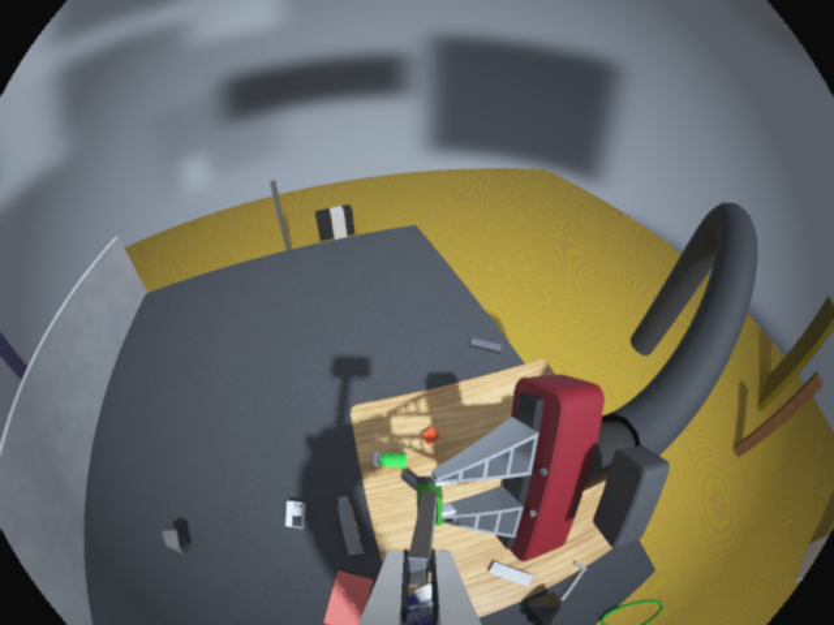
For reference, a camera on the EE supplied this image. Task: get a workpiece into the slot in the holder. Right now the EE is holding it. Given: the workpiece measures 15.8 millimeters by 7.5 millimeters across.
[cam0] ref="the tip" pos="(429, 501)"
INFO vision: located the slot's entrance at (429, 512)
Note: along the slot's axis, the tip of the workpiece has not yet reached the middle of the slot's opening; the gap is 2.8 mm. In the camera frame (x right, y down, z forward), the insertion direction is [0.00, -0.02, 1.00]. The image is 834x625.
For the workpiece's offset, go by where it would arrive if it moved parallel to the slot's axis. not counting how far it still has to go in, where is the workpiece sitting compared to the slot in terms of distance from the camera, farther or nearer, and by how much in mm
nearer, 11 mm
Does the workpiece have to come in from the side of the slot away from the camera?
No
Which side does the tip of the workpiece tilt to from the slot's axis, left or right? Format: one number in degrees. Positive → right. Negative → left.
+6
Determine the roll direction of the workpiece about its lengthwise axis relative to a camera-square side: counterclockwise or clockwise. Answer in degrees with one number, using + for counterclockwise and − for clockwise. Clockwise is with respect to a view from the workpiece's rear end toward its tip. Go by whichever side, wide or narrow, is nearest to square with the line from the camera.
+6
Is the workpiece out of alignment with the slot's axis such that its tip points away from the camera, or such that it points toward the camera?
away
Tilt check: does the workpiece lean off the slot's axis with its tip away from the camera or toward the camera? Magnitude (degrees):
away, 8°
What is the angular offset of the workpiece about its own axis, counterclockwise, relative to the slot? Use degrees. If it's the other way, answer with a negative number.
0
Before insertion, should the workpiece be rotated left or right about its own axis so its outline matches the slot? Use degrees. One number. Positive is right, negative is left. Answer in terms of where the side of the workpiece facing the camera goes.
0
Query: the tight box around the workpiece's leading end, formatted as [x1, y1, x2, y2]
[424, 490, 435, 512]
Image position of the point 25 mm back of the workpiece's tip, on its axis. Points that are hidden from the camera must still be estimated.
(425, 527)
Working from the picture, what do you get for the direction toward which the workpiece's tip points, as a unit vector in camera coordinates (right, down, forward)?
[0.11, 0.12, 0.99]
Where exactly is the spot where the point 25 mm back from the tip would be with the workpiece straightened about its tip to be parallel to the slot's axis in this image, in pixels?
(431, 532)
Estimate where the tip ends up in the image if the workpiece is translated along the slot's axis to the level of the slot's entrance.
(429, 498)
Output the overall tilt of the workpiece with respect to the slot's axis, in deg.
10°
